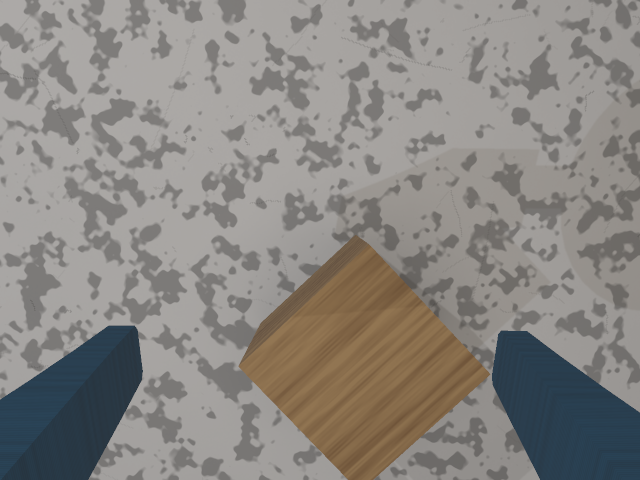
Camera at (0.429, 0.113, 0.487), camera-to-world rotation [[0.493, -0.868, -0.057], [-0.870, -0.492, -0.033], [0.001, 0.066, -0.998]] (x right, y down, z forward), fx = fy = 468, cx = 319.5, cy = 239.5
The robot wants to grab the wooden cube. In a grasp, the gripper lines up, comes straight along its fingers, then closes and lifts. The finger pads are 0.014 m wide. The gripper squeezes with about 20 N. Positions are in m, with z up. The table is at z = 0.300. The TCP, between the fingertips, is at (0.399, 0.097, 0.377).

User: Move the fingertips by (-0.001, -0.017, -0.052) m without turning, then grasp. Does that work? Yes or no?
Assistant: Yes
